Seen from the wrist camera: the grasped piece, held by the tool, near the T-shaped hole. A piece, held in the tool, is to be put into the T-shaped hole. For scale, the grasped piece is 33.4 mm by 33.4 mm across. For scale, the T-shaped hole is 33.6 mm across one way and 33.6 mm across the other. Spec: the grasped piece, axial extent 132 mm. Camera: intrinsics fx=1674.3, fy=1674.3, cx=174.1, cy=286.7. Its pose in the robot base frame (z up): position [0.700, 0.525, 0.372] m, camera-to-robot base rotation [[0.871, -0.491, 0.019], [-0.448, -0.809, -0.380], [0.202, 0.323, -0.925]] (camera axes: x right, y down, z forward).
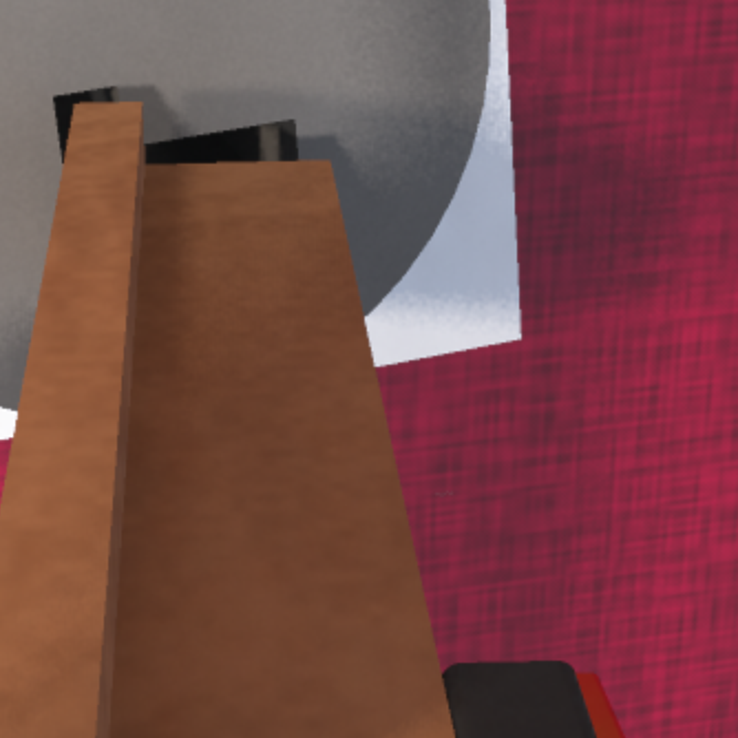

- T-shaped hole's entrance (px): (186, 192)
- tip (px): (205, 217)
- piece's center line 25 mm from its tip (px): (207, 298)
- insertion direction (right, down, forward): [-0.20, -0.32, 0.92]
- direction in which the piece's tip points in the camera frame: [0.01, -0.43, 0.90]
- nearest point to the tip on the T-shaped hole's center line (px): (205, 217)
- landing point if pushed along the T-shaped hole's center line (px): (186, 192)
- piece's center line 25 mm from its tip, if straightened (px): (250, 276)

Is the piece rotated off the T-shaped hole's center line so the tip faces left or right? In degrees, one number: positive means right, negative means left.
12.0

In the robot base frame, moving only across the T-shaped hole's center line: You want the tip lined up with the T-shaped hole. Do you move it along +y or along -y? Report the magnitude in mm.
0.0 mm

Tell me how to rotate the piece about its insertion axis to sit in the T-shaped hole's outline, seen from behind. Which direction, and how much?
Counterclockwise, 4.4 degrees

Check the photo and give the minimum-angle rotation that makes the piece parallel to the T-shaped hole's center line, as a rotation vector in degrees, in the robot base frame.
[0, 13, 0]

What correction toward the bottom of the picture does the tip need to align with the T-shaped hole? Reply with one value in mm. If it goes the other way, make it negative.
0.0

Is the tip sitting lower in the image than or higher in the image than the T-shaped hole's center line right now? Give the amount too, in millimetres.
0.0 mm

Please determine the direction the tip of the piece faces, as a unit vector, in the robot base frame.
[0.23, 0.00, -0.97]

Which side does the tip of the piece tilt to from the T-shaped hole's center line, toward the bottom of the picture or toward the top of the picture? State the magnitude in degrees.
up, 6.0°

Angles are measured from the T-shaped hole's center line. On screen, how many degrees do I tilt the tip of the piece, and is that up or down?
6.0°, down

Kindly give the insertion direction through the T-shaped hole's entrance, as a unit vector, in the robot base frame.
[0.00, 0.00, -1.00]
